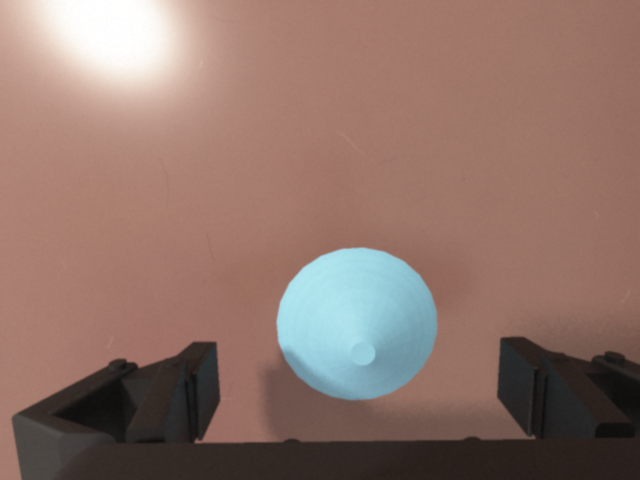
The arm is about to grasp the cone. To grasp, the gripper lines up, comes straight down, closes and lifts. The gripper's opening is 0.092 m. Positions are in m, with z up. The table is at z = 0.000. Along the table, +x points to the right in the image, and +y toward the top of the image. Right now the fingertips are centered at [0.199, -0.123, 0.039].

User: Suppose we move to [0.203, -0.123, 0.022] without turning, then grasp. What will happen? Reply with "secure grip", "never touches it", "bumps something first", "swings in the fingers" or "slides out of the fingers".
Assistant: slides out of the fingers

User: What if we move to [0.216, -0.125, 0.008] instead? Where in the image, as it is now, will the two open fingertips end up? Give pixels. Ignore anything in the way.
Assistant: [279, 340] and [505, 336]
